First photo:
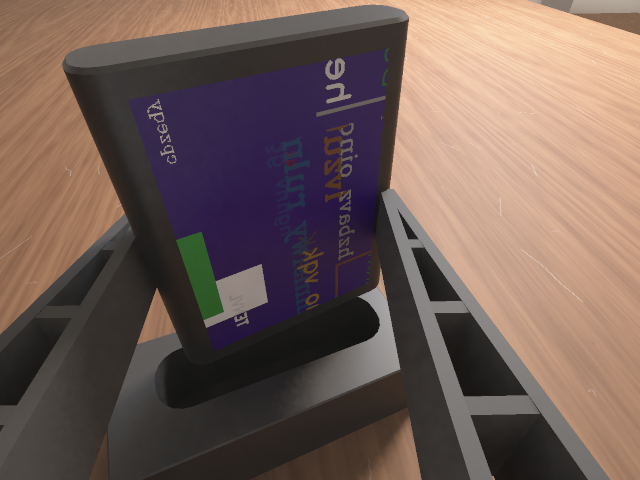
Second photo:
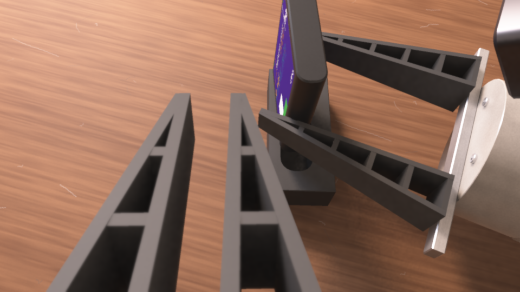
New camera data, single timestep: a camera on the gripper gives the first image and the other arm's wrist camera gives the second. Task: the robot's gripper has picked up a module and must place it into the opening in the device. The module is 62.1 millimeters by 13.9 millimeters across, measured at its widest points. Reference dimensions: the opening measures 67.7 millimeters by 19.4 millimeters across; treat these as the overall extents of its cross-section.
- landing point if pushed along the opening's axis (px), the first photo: (288,323)
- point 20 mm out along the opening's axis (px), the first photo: (270,298)
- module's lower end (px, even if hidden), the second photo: (287,106)
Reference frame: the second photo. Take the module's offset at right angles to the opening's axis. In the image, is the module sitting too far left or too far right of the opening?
Left
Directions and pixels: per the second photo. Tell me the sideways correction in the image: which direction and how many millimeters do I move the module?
Right, 7.0 mm
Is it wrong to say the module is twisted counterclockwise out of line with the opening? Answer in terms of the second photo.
No
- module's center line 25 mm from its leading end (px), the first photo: (281,247)
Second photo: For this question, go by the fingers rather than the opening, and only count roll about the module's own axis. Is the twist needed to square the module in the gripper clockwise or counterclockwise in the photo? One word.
clockwise
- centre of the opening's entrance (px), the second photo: (295,121)
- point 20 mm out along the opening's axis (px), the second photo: (299,104)
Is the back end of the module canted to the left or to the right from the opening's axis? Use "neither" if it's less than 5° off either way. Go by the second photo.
neither
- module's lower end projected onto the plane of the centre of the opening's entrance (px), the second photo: (286,112)
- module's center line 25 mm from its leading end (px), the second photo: (291,84)
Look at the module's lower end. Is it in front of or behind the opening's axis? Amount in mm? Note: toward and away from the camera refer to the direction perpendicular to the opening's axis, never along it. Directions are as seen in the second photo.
5.4 mm behind
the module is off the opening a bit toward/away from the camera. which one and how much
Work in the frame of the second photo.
away, 5.4 mm
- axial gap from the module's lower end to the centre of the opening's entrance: 6.7 mm
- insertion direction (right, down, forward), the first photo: [-0.02, 0.77, 0.64]
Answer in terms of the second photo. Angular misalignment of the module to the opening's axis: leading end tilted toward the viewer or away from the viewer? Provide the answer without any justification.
away
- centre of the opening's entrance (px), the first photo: (274,344)
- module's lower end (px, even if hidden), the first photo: (288,308)
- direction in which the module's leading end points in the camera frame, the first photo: [0.02, 0.75, 0.66]
